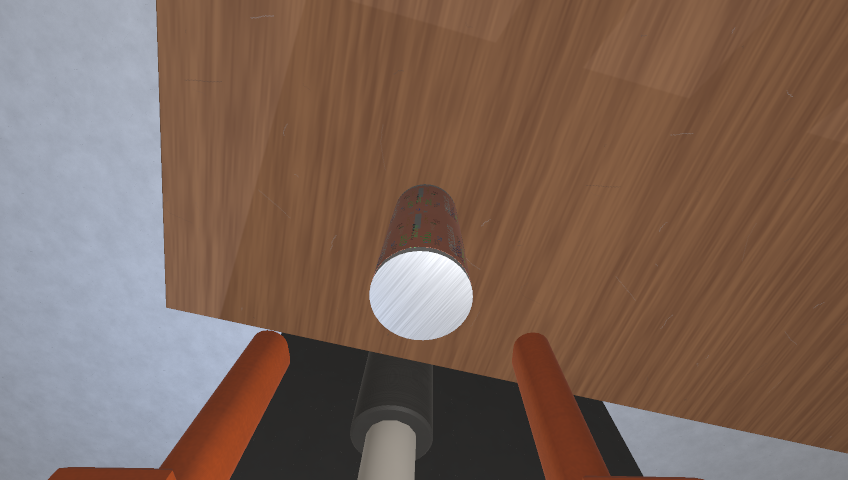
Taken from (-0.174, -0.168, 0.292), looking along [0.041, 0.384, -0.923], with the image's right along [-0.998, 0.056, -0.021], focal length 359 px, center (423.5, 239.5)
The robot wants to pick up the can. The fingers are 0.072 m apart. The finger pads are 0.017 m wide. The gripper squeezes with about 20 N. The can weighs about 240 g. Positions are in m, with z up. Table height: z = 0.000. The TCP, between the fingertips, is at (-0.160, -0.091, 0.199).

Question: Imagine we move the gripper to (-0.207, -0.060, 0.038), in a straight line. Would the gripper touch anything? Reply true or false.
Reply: true

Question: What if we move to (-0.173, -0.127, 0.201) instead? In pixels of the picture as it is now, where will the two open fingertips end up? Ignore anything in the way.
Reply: (306, 249) and (566, 250)

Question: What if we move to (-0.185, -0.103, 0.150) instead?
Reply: (382, 250) and (548, 251)
